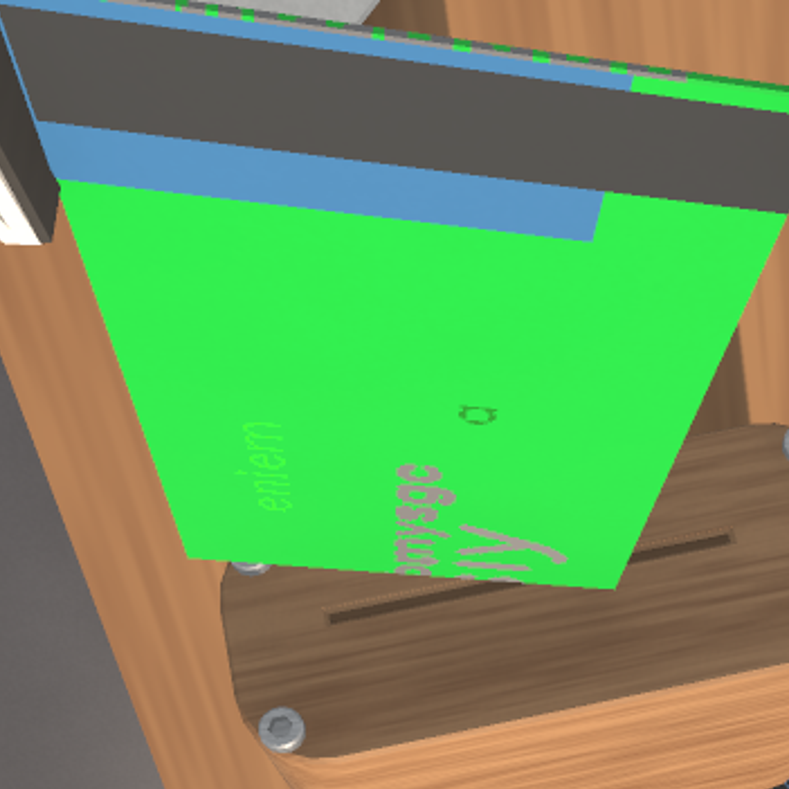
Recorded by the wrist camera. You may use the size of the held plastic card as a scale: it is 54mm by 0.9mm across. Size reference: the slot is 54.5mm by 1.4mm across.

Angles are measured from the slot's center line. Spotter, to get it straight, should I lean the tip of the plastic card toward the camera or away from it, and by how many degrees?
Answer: Toward the camera, 6°
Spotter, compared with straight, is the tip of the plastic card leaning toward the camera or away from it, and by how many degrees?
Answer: Away from the camera, 6°
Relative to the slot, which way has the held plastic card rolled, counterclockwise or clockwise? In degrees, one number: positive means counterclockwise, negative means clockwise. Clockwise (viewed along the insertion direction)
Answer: -13
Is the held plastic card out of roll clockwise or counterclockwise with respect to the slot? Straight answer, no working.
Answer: Clockwise
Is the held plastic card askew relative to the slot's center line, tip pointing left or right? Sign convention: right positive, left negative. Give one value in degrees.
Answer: -8
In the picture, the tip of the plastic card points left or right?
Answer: left
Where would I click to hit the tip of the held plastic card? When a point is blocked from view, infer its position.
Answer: [407, 571]
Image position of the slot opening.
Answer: [531, 575]
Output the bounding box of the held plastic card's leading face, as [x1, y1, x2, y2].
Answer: [199, 552, 603, 589]
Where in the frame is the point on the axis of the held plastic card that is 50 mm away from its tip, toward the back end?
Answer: [418, 354]
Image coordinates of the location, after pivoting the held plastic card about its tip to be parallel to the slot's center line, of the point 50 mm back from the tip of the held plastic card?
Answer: [331, 310]
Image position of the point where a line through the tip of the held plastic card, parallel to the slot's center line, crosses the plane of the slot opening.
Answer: [412, 590]
